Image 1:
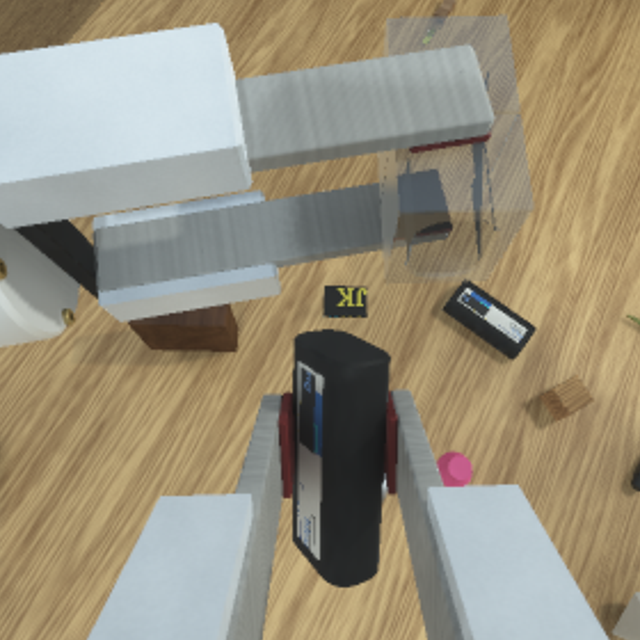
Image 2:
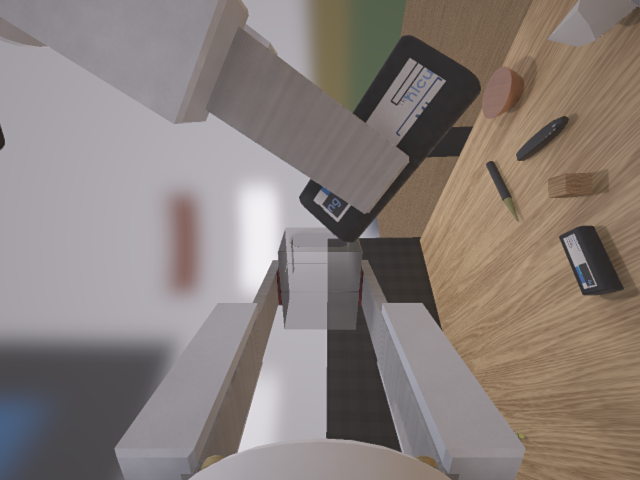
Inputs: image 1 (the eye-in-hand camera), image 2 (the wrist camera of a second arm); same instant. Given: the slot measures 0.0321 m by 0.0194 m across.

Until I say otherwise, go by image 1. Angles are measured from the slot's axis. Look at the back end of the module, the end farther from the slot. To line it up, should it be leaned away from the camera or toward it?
Toward it
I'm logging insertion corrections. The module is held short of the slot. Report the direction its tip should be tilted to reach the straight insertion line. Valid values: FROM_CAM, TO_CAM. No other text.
FROM_CAM
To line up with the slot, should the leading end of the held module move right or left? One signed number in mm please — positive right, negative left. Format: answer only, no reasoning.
29
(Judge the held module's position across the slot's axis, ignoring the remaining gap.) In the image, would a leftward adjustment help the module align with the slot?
No
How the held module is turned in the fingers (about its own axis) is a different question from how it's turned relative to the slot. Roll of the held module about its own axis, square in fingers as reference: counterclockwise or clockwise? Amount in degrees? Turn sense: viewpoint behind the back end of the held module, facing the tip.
Clockwise, 30°
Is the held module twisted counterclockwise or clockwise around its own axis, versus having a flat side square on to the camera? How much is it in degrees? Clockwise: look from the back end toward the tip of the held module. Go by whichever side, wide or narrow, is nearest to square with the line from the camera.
Clockwise, 32°
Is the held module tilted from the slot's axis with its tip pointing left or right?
Right
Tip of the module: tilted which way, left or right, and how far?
7° to the right
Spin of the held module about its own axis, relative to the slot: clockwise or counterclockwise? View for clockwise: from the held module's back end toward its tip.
Clockwise
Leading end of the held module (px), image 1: (339, 344)
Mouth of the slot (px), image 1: (449, 252)
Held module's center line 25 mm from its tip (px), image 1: (337, 434)
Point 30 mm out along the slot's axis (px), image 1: (459, 365)
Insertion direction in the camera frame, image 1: [-0.03, -0.96, 0.27]
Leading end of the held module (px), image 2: (327, 219)
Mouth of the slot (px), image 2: (319, 238)
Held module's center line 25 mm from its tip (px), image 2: (365, 167)
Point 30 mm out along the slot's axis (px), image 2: (319, 184)
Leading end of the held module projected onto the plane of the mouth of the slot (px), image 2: (326, 266)
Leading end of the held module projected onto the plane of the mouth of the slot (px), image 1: (337, 260)
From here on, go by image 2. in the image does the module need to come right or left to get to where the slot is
left
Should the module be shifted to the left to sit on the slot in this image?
Yes
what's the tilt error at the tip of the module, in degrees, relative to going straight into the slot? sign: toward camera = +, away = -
-3°
